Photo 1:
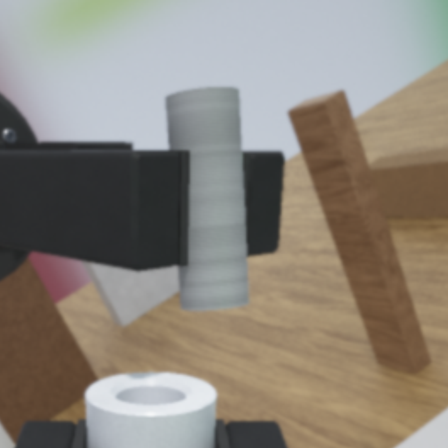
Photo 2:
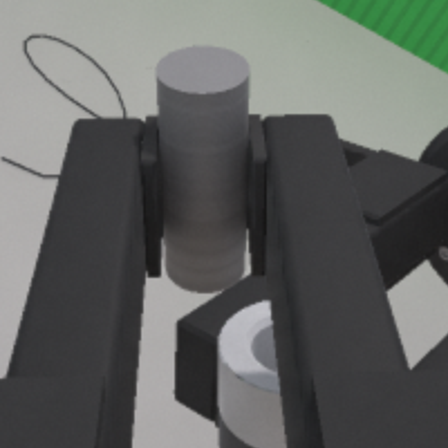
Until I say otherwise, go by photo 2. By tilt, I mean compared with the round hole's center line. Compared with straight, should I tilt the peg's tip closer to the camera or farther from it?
Closer to the camera.
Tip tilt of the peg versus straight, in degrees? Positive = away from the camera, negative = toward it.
+7°
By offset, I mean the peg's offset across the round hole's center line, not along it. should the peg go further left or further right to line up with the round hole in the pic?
further right
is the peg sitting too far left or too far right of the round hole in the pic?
too far left
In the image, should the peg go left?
No
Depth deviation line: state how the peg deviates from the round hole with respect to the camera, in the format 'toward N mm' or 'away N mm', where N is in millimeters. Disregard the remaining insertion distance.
away 1.6 mm
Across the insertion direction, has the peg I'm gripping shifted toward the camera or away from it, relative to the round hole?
It has shifted away from the camera.
